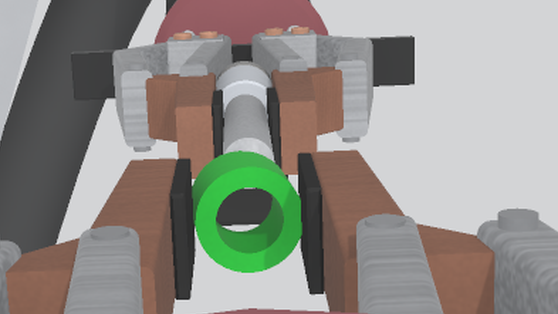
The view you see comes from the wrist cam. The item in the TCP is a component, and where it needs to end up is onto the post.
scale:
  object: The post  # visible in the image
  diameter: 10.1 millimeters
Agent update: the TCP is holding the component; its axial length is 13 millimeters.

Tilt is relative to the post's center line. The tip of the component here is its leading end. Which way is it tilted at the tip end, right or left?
left
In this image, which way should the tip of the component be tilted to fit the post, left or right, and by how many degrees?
Right, 6 degrees
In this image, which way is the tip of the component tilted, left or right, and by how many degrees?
Left, 6 degrees
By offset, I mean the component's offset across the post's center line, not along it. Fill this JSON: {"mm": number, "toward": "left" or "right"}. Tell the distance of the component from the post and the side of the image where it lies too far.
{"mm": 2, "toward": "left"}
